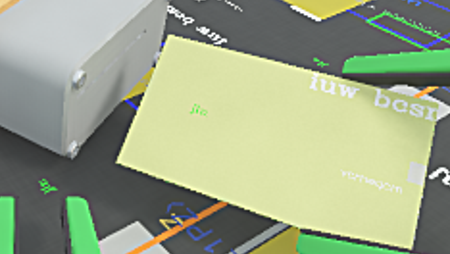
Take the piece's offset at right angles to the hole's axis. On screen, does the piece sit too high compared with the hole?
No

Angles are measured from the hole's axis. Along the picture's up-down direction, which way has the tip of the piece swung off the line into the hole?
Downward

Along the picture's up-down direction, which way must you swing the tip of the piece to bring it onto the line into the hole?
Upward

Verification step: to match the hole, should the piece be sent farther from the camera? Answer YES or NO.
YES

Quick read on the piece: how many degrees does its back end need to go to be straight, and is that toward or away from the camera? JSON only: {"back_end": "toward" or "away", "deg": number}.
{"back_end": "toward", "deg": 5.9}
